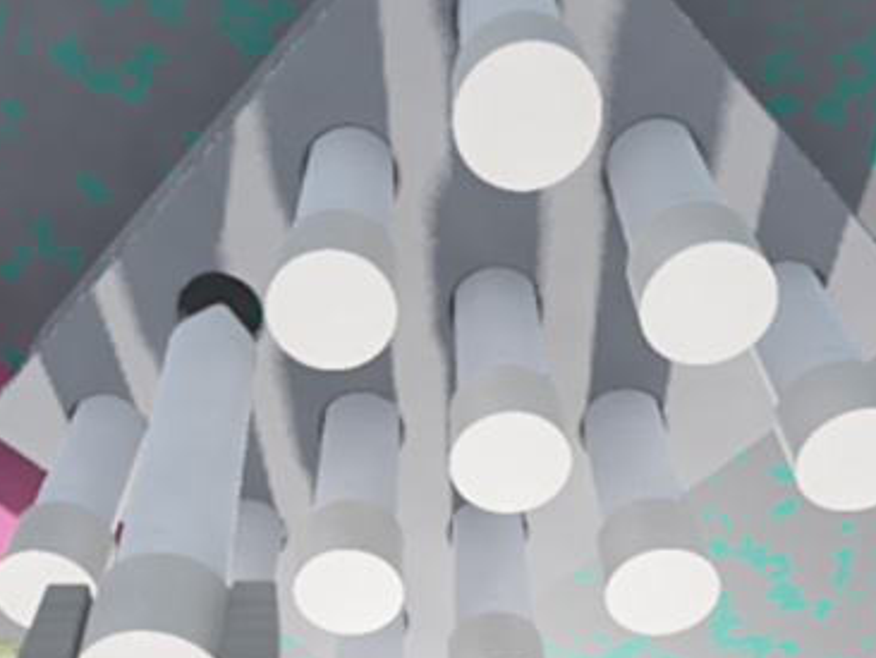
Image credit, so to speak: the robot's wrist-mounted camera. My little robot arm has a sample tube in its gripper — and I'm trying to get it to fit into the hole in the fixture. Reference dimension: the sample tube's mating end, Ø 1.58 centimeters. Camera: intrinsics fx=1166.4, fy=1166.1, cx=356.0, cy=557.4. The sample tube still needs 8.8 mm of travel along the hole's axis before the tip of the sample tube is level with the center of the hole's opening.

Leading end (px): (219, 314)
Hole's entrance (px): (219, 314)
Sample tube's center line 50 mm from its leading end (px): (190, 472)
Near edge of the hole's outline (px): (231, 276)
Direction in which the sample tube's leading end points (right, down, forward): [0.00, -0.65, 0.76]
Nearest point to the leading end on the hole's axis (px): (213, 335)
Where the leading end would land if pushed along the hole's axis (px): (226, 293)
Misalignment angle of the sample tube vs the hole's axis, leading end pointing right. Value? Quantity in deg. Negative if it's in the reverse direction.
-3
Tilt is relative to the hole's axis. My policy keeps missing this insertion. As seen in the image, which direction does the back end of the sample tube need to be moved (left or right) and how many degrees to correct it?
Left, 3 degrees
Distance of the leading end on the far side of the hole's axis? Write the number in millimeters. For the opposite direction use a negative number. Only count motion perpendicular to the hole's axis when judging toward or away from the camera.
-4.8
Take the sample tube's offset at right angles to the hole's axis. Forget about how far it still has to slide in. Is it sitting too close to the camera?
Yes
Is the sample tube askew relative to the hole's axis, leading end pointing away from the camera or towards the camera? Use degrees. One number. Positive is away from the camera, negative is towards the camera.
-1
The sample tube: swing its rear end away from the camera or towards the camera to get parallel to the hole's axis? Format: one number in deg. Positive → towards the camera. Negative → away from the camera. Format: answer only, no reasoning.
1
